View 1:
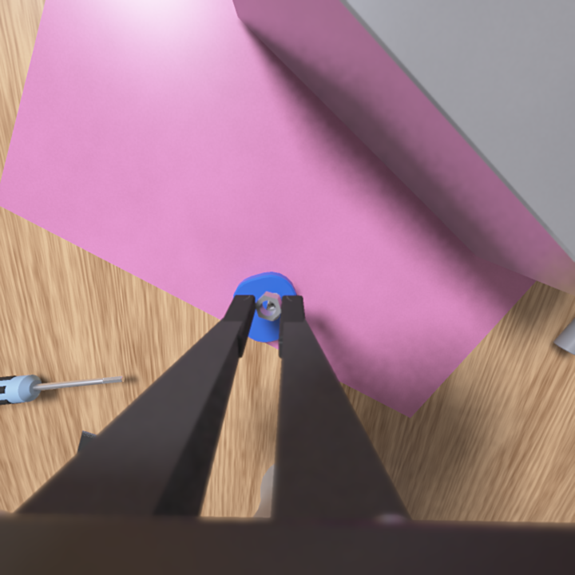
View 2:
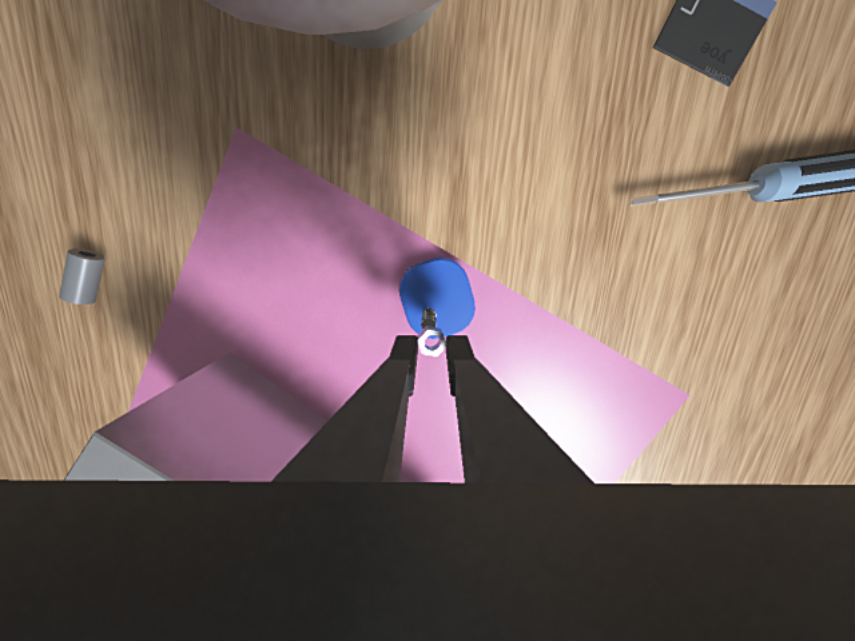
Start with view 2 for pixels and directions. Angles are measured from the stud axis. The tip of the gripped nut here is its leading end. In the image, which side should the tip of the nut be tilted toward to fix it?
Right
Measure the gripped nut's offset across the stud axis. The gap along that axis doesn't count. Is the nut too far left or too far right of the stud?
right
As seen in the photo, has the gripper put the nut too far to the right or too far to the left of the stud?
It has put it too far to the right.
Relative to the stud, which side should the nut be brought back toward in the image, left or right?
Left
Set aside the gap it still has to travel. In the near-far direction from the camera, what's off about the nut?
It's too far from the camera.
